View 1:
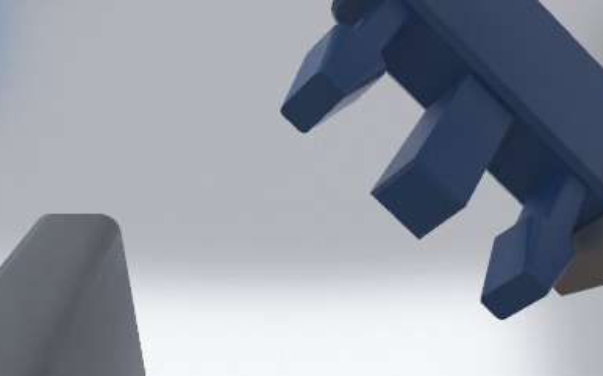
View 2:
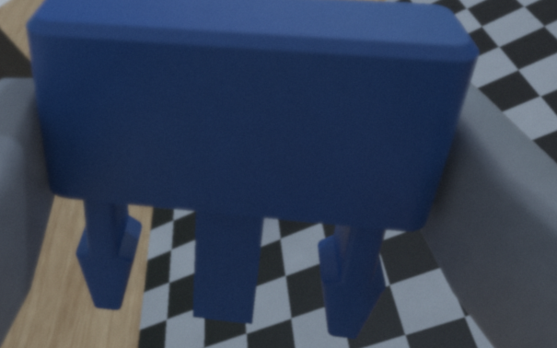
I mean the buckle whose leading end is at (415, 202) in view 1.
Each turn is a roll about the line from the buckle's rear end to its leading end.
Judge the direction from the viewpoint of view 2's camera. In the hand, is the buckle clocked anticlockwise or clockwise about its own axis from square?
Clockwise
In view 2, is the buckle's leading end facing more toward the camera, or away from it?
Away
